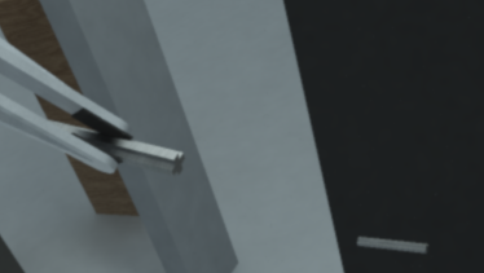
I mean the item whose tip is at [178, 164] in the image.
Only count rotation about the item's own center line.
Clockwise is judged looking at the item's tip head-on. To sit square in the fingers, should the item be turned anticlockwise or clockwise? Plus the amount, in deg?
17° anticlockwise
